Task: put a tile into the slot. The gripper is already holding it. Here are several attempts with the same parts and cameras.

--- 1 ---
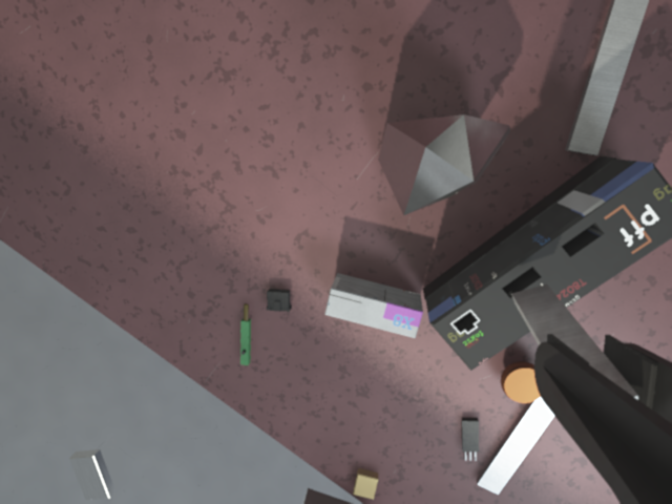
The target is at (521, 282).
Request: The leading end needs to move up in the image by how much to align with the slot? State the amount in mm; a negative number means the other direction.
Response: 1
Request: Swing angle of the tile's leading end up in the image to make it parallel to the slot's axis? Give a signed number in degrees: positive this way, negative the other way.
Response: -3
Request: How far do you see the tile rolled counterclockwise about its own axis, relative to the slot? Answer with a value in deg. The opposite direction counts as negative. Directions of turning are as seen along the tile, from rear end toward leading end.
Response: -21
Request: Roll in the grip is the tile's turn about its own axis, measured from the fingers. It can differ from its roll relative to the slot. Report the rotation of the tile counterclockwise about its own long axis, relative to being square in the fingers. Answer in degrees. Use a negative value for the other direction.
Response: 21
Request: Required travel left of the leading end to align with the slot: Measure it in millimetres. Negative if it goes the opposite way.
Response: 1
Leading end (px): (530, 293)
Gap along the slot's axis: 12 mm

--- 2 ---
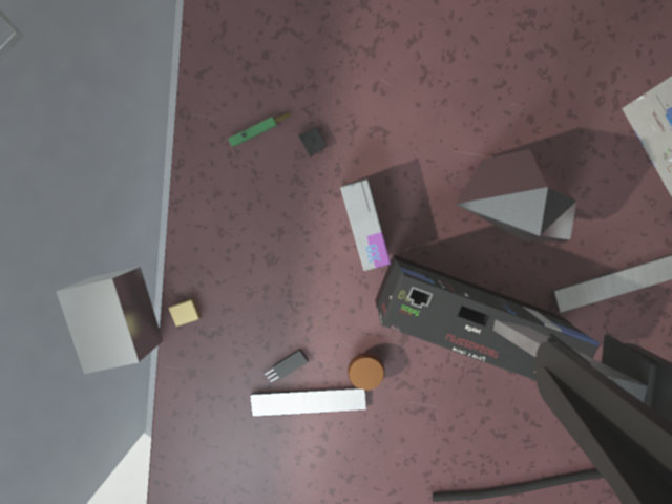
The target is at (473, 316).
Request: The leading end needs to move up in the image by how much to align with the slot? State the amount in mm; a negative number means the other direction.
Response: -10
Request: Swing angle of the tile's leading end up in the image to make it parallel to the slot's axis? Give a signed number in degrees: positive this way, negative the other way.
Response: 8
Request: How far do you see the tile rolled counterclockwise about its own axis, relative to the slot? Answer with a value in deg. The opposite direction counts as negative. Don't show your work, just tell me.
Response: 8
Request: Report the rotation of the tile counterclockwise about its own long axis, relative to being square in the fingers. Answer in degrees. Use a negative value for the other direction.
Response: -12
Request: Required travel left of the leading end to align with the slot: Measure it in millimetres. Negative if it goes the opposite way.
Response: 4
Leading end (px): (510, 328)
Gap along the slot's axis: 51 mm

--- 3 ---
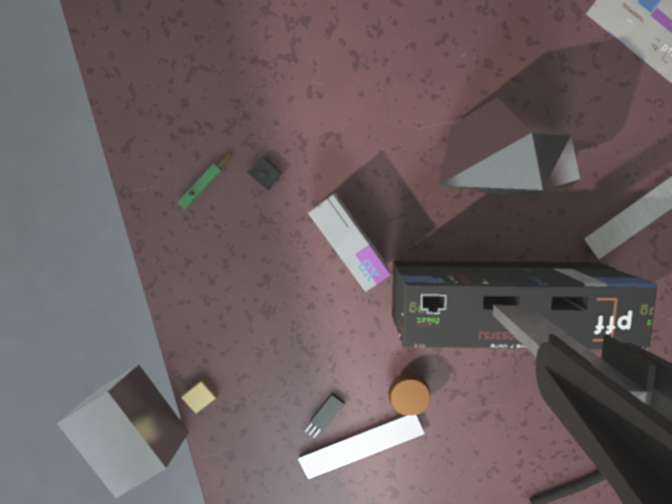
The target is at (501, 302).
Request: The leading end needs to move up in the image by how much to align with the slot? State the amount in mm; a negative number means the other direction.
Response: 0
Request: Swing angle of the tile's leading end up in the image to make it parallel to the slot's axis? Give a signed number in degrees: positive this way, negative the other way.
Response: 0
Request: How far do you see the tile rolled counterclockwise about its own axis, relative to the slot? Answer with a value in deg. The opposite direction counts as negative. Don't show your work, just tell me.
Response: 0
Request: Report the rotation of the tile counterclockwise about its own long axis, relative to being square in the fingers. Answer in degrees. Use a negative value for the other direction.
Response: 0
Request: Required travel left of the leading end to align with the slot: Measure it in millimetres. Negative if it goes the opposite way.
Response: 0
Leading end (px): (510, 310)
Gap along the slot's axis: 13 mm

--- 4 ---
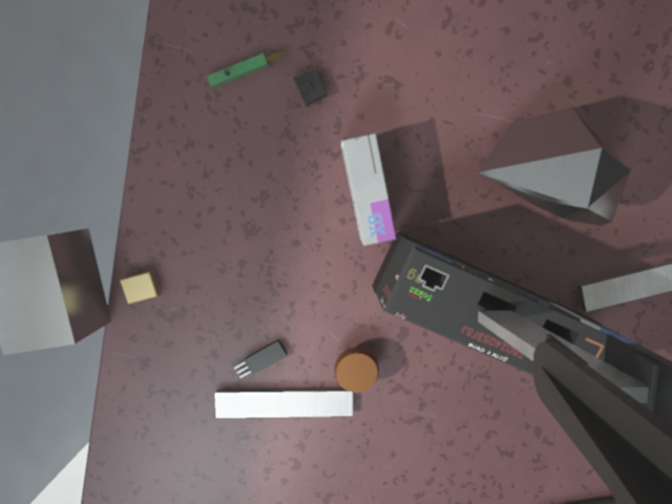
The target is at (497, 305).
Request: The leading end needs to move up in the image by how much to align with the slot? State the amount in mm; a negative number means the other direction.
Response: 5
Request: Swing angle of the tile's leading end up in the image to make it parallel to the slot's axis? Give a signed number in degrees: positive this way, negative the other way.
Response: 2
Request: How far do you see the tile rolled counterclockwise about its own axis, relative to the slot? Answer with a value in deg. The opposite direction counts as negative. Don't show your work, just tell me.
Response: 24
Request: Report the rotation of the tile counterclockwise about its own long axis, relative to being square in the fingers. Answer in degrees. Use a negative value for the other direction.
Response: 0
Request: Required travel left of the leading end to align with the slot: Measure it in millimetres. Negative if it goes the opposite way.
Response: -2
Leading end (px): (494, 316)
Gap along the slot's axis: 2 mm

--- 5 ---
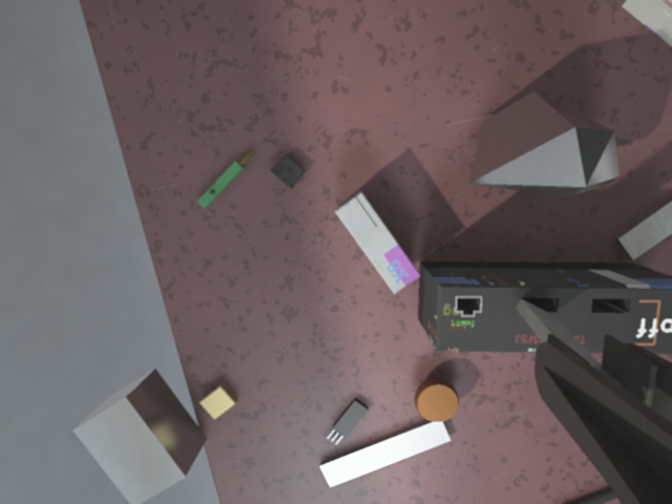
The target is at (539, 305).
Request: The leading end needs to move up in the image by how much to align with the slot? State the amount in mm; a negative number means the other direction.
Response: 2
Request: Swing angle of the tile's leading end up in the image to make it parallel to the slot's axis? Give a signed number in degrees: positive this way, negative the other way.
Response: 0
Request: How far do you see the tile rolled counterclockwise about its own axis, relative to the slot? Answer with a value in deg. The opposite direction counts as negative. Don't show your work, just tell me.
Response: -27
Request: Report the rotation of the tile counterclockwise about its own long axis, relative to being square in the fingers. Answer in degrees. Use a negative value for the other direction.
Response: -27
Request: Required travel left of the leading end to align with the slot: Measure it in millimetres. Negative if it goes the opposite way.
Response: -5
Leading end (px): (533, 311)
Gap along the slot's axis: 5 mm

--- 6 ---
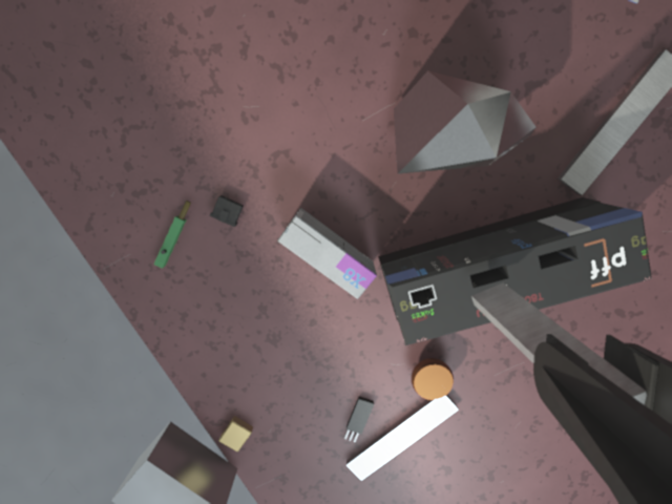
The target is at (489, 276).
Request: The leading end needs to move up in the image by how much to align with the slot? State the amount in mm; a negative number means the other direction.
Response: 5
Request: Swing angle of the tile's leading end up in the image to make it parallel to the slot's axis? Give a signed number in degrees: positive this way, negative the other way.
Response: -4
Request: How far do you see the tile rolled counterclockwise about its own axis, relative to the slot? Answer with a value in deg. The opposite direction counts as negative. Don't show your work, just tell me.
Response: 5
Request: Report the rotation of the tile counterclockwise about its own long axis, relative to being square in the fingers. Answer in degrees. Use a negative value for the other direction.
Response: 22
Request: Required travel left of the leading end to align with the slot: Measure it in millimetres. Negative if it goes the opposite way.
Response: -4
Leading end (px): (488, 293)
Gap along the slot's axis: 12 mm

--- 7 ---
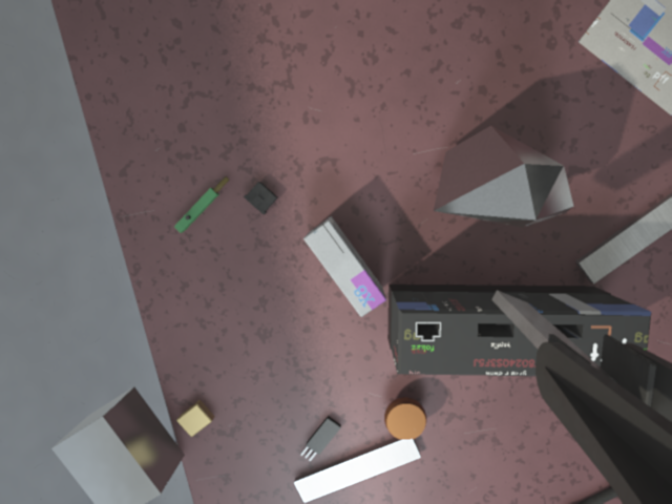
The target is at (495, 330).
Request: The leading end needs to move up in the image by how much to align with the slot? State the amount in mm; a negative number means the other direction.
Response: -19
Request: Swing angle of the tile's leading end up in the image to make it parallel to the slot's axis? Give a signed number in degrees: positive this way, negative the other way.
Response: -5
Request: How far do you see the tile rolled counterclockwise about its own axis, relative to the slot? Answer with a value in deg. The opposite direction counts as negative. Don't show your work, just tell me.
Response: -22
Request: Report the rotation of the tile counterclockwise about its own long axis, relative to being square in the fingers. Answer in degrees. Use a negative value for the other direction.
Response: -22
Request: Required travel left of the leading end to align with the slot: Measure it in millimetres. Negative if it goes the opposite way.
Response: 2
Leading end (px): (509, 301)
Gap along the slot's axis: 12 mm

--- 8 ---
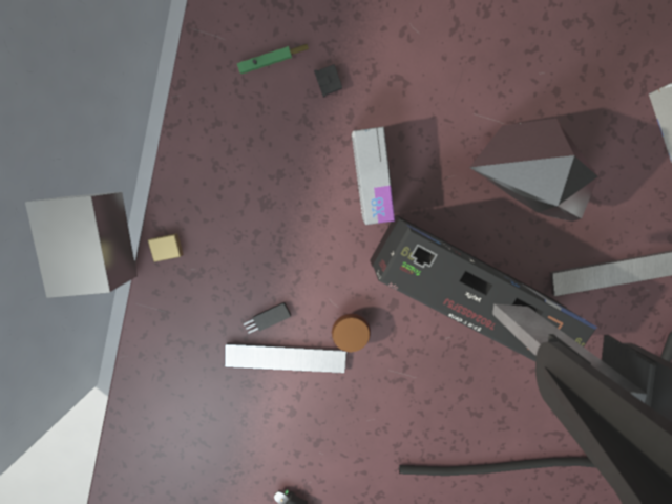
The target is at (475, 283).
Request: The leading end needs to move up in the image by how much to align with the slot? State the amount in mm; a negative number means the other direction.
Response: 2
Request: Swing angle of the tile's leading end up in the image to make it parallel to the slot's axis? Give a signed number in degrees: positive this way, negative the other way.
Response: 2
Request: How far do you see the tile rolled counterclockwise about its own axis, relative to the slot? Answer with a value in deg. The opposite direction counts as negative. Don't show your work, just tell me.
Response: 23
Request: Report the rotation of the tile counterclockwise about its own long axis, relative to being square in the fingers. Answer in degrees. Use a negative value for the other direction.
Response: -5
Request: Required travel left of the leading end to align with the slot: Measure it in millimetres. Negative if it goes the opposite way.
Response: 4
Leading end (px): (510, 310)
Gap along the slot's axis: 42 mm
